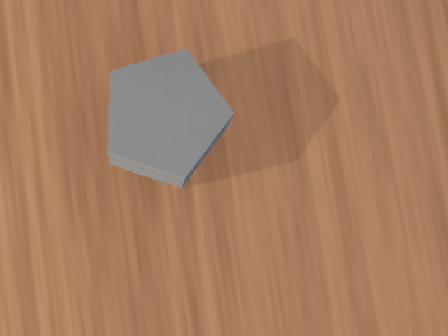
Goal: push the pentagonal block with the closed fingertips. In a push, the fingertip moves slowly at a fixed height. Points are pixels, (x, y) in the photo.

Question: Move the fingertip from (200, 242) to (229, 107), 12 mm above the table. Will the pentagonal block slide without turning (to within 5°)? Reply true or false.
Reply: false
